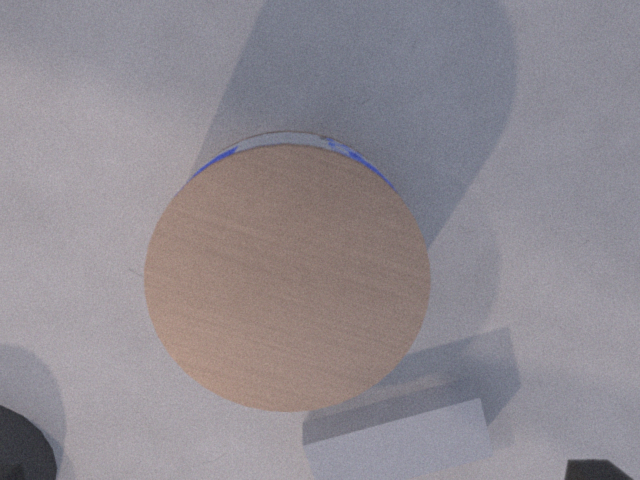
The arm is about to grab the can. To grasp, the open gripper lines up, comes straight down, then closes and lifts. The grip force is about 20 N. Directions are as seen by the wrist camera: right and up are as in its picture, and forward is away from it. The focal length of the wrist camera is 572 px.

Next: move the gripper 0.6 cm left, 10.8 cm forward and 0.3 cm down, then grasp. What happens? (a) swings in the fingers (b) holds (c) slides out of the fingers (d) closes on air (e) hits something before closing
c

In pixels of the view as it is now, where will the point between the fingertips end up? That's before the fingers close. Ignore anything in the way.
(294, 360)

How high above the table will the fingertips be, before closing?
0.7 cm

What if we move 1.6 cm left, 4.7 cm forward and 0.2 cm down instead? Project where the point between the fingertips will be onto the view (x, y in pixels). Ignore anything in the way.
(245, 407)

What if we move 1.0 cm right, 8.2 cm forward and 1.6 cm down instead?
(339, 420)

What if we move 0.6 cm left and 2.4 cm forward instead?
(274, 431)

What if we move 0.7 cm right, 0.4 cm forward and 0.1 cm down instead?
(341, 473)

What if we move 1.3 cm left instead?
(227, 475)
